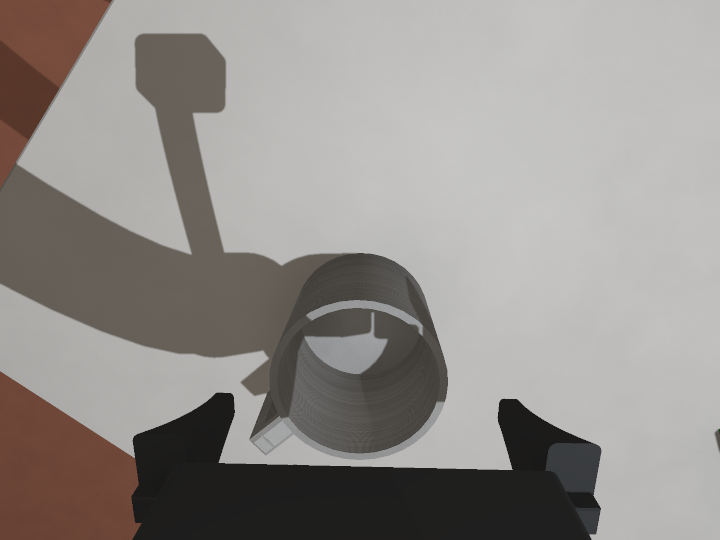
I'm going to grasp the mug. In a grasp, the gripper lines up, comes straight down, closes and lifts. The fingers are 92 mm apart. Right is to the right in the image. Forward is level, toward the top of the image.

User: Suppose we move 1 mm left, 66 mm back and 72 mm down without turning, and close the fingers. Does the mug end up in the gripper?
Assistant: No.

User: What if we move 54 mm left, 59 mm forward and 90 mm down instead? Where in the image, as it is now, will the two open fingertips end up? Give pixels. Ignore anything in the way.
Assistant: [165, 199] and [351, 201]
